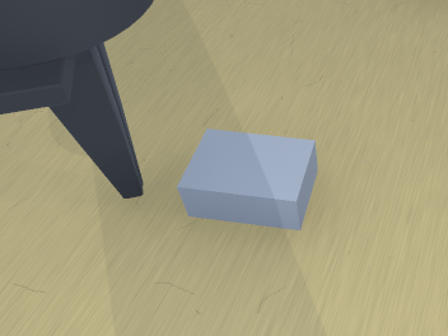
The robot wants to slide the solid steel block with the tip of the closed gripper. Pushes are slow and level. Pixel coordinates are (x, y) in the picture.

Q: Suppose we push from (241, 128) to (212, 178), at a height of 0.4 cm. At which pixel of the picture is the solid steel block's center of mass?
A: (252, 178)

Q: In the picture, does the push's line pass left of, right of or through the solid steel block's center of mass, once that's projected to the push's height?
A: Left of it

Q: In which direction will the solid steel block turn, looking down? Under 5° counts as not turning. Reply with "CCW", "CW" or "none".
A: CCW
